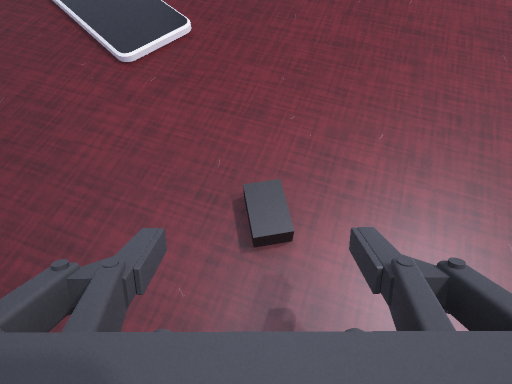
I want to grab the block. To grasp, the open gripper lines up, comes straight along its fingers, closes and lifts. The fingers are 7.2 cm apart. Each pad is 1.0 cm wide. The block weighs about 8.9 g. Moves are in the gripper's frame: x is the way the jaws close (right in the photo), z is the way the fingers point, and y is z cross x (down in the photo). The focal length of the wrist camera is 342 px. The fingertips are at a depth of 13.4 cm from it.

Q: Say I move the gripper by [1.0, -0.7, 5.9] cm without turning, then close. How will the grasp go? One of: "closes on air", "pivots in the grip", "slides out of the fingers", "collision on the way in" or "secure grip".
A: closes on air

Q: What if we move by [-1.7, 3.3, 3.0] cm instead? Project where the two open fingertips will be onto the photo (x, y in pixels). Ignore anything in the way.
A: [152, 272] and [295, 271]

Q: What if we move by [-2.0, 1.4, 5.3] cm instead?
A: [156, 220] and [286, 219]

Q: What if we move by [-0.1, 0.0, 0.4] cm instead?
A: [165, 234] and [343, 234]

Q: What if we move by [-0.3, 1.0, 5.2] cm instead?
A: [185, 214] and [317, 214]

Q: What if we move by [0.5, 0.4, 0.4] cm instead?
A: [181, 244] and [358, 243]

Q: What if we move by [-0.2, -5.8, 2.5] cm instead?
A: [164, 83] and [339, 82]

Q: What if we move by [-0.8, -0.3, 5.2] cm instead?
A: [175, 191] and [310, 190]
